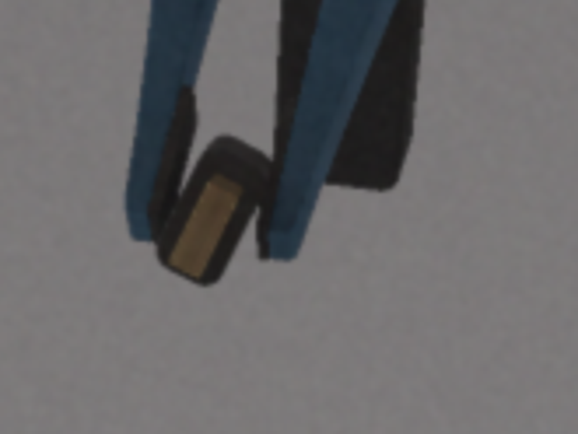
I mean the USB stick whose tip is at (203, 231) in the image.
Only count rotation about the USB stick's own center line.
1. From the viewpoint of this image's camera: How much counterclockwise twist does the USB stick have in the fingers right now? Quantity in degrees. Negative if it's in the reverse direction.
-21

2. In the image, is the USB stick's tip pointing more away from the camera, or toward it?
toward
